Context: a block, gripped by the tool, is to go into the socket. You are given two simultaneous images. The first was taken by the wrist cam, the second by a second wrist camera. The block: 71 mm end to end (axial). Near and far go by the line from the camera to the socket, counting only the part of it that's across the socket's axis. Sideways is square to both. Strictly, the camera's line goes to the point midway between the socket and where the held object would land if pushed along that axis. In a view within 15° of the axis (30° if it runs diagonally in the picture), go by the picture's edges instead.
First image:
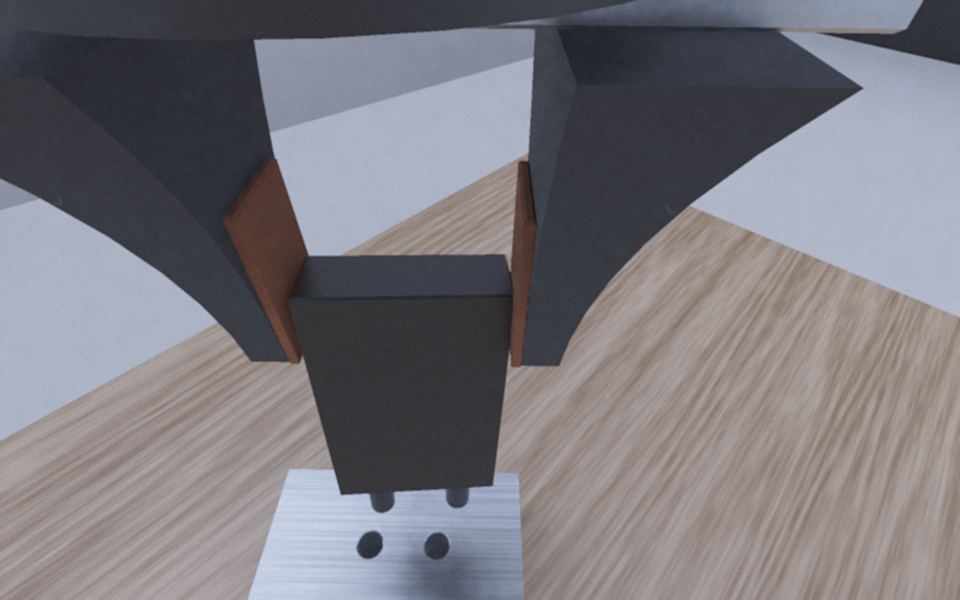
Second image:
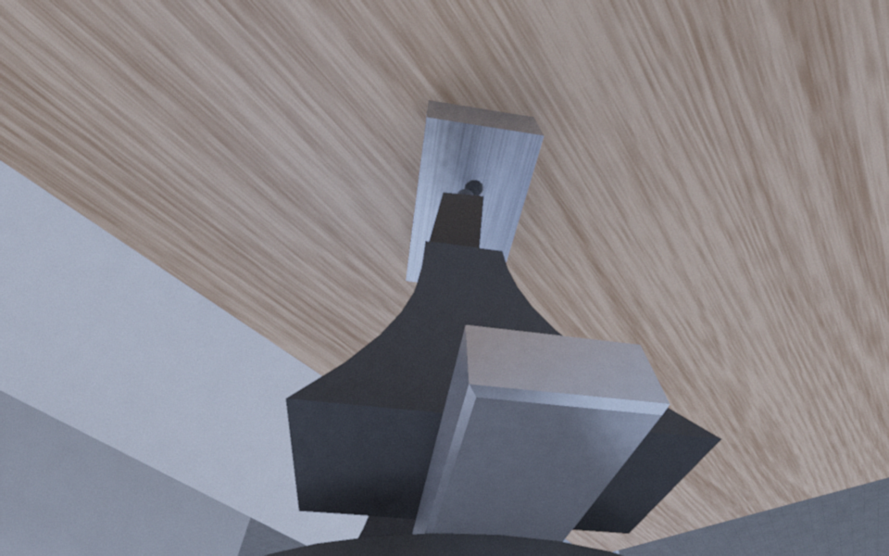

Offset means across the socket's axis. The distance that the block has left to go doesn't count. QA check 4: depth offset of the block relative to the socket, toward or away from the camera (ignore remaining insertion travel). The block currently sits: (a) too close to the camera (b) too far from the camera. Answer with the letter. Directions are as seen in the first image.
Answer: b
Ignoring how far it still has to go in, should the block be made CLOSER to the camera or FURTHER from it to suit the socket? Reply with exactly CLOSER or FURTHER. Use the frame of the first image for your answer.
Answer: CLOSER
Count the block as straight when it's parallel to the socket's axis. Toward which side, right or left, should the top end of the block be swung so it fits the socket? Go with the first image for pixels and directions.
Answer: left
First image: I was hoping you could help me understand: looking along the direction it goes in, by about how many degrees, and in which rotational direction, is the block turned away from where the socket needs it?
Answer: 6° counterclockwise
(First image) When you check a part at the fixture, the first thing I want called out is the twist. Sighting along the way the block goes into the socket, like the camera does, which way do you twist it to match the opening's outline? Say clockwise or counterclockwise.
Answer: clockwise
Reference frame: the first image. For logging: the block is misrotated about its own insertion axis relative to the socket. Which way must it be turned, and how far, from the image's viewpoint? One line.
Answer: clockwise 6 degrees
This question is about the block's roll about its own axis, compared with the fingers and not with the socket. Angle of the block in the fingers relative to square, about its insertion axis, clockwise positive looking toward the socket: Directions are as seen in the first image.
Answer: -6°
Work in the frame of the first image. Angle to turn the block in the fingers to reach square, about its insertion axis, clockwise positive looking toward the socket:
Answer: +6°
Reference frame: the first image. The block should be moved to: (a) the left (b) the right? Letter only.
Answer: a
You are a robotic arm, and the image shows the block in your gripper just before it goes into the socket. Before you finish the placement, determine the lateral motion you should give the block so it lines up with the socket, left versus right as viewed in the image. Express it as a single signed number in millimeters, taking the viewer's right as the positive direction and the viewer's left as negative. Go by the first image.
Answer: -7.3 mm
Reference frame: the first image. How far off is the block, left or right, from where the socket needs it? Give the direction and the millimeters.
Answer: 7.3 mm right
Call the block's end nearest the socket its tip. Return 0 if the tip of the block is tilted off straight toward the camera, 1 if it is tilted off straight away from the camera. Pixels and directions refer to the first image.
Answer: 0
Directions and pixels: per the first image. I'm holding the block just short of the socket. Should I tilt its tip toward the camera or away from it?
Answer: Away from the camera.
